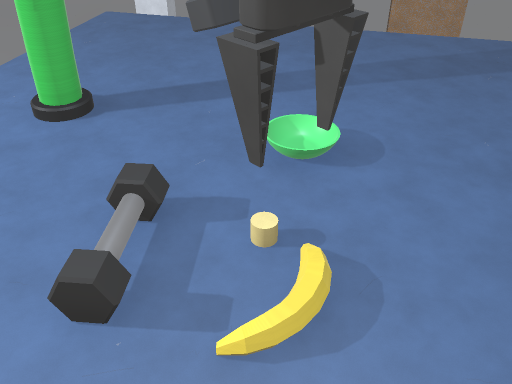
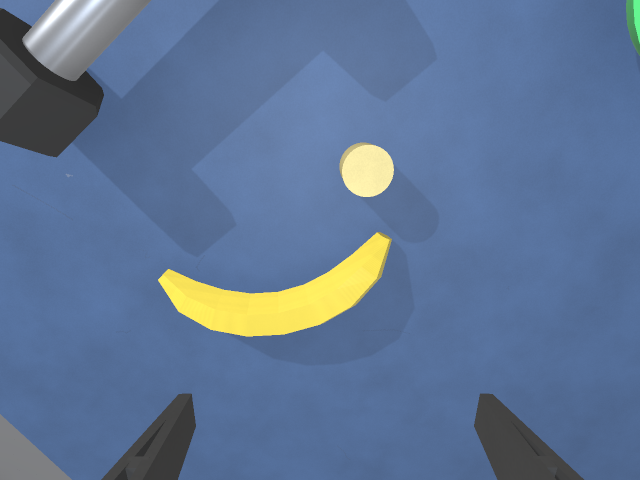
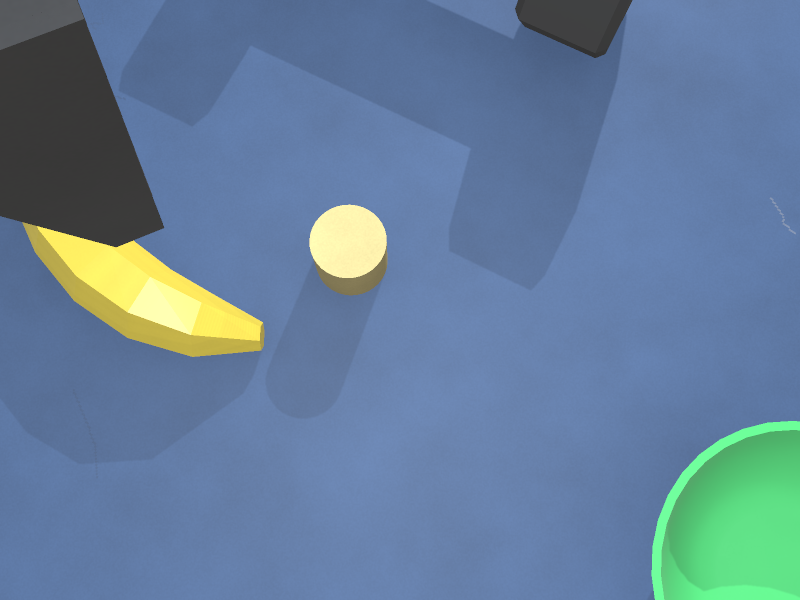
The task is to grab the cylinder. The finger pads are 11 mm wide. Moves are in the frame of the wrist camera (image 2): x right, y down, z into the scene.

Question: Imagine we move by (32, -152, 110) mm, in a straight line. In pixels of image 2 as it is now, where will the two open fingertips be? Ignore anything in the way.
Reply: (317, 57) and (447, 58)

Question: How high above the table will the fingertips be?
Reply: -14 mm

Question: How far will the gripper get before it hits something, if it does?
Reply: About 174 mm
